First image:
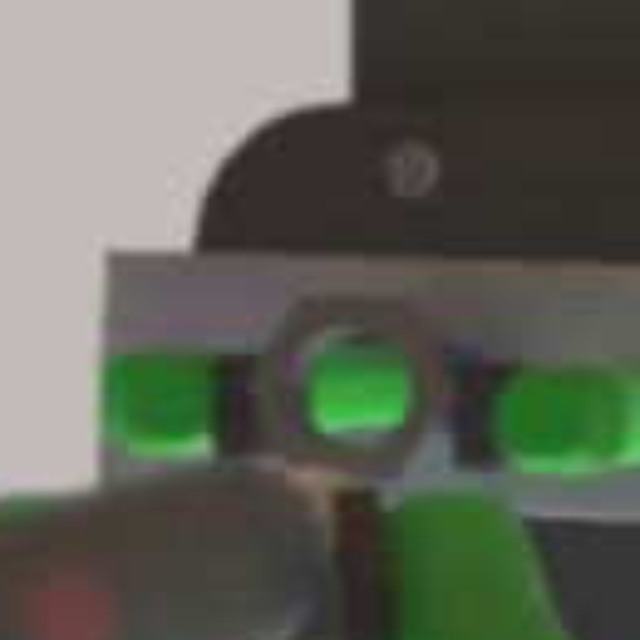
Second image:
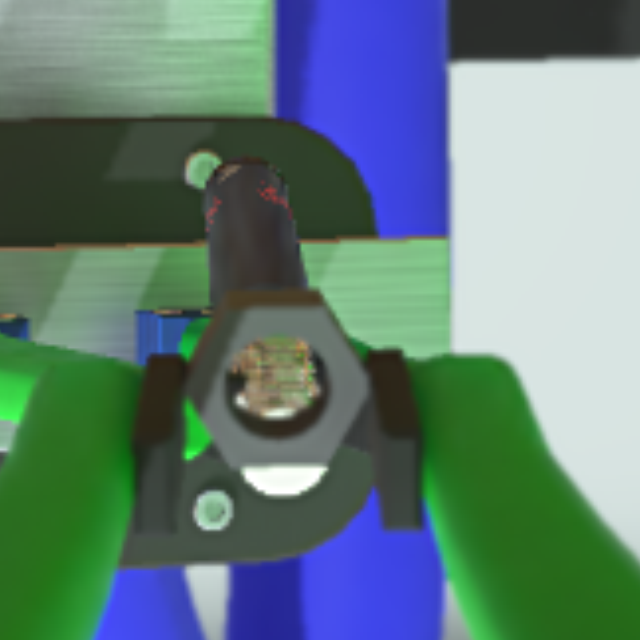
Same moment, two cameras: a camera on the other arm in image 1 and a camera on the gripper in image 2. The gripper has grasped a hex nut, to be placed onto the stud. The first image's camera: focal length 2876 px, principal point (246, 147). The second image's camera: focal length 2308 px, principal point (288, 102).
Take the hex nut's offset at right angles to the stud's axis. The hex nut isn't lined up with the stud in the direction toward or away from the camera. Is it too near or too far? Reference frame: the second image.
Too near
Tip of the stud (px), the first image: (317, 524)
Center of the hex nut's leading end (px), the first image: (348, 388)
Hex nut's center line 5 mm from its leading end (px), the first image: (361, 387)
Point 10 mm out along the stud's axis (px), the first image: (344, 514)
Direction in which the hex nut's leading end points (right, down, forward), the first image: [-0.17, -0.07, -0.98]
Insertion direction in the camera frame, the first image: [-0.17, -0.07, -0.98]
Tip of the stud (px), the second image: (283, 451)
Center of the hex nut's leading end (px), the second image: (273, 366)
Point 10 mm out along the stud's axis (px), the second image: (291, 501)
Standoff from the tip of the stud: 4.8 mm
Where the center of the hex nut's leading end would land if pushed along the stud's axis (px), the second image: (270, 346)
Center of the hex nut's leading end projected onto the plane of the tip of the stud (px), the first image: (335, 389)

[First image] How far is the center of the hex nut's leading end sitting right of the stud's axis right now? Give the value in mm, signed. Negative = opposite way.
0.9

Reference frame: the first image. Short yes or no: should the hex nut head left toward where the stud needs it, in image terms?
Yes
